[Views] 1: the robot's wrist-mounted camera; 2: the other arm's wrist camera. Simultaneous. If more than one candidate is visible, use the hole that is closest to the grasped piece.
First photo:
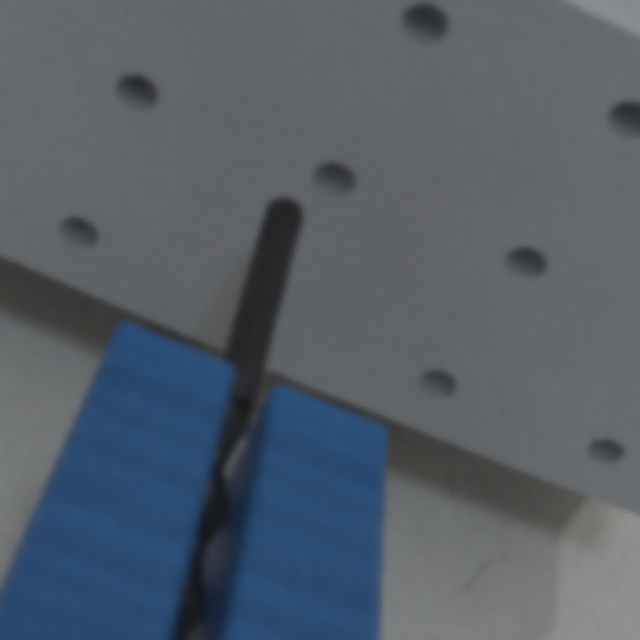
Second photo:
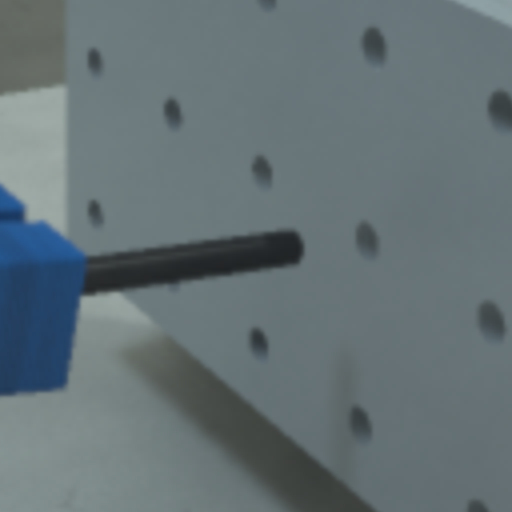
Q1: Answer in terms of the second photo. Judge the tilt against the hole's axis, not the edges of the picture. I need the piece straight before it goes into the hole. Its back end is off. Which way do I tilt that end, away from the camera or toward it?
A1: Away from the camera.
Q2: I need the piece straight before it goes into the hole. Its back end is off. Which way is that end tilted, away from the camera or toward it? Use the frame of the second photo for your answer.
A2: Toward the camera.
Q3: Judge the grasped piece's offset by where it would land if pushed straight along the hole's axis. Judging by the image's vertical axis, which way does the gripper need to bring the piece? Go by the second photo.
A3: Down
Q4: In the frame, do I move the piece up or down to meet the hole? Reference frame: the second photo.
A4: down
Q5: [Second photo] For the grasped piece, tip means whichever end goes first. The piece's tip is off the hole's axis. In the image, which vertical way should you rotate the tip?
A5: Up
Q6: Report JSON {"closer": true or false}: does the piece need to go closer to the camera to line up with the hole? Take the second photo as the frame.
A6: {"closer": true}
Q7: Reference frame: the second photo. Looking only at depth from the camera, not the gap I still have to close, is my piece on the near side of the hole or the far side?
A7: It's on the far side.
